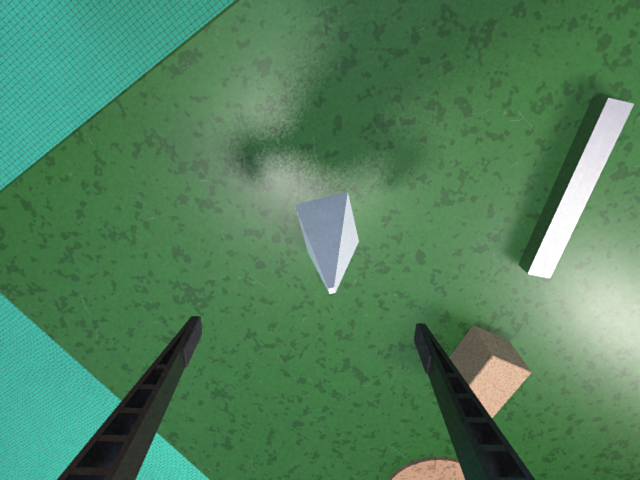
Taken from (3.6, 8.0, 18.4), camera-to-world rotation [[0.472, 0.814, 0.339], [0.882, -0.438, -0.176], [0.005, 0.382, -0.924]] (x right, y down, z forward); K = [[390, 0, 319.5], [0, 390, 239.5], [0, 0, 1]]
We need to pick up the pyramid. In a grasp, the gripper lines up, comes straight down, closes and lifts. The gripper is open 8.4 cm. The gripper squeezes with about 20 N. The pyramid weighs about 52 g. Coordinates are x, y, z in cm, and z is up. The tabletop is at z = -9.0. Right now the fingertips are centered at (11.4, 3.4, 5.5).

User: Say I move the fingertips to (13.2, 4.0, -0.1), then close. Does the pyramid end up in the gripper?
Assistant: Yes
